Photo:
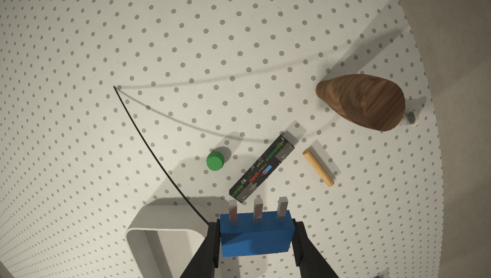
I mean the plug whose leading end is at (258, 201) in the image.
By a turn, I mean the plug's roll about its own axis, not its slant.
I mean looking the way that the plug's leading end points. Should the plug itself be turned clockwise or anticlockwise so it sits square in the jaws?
anticlockwise
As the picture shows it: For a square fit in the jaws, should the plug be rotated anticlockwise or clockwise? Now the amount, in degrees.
clockwise, 4.7°
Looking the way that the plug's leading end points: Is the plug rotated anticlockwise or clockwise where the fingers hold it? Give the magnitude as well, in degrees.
clockwise, 4.7°
